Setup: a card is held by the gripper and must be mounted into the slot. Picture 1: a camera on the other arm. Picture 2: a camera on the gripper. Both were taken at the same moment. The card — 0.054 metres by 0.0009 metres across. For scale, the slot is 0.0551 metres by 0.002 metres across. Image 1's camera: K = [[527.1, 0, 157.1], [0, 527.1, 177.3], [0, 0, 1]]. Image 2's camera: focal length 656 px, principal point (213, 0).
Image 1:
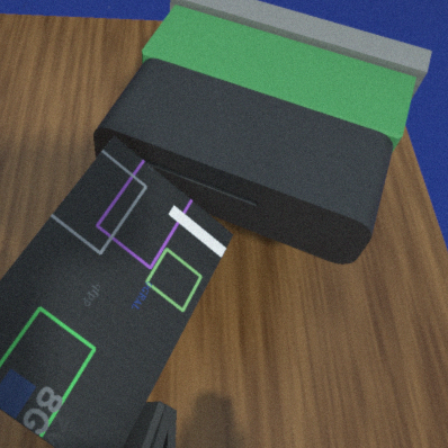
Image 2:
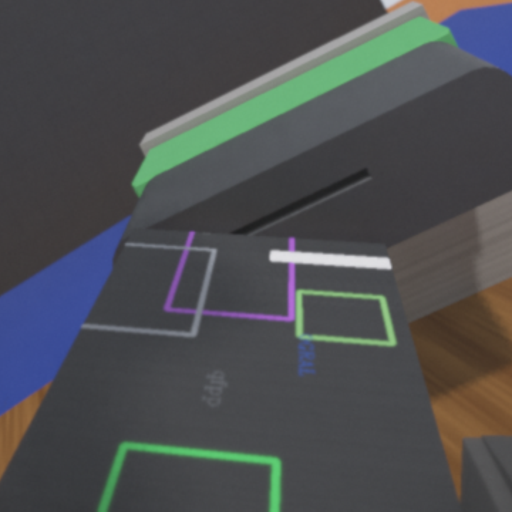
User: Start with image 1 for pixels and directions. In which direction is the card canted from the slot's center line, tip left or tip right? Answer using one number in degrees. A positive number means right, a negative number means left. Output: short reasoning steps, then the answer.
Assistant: Tip at (174, 186)
50 mm back along its center line: (96, 307)
If it were straight, that would be at (106, 312)
The difference has a component of 10.9 px left
At about 3.43 px/mm, that's 10.9 / 3.43 = 3.2 mm
Its rear end leans asin(3.2 / 50) = 4° that way, so its tip points right
So: 4
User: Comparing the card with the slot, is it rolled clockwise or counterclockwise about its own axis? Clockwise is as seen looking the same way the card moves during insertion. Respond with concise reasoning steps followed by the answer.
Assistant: Across its tip, its midline runs from (117, 138) to (230, 232)
Matched to the slot, that would run from (110, 157) to (243, 217)
So it's rolled about 28° clockwise
So: clockwise
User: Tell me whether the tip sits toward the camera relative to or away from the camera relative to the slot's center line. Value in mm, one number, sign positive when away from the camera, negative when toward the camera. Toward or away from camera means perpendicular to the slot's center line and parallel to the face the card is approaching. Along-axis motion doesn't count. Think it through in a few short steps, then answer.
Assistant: Image 1: tip at (174, 186), slot at (181, 174)
Image 2: tip at (256, 237), slot at (256, 226)
Let g be the gap along the axis, d the offset away from image 1's camera, and s the offset to the right in image 1
s ≈ 0.0 mm
In image 1 it looks 4.5 mm out along the axis: 0.82 g + 0.57 d = 4.5
In image 2 it looks 2.3 mm out along the axis: 0.4 g + 0.89 d - 0.22 s = 2.3
Solving: g = 5.4 mm, d = 0.2 mm
So: 0.2
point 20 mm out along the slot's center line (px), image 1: (157, 218)
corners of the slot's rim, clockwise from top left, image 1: (111, 146), (255, 201), (254, 204), (111, 150)
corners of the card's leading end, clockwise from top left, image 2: (140, 228), (378, 243), (378, 247), (140, 231)
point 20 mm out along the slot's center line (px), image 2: (256, 269)
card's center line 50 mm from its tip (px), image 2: (236, 402)
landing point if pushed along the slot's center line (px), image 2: (256, 226)
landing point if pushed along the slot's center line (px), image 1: (180, 175)
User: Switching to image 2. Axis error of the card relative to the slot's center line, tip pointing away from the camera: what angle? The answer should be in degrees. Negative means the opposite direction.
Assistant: -2
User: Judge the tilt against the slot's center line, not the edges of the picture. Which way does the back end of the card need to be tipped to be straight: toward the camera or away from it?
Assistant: The back end needs to be tipped toward the camera.
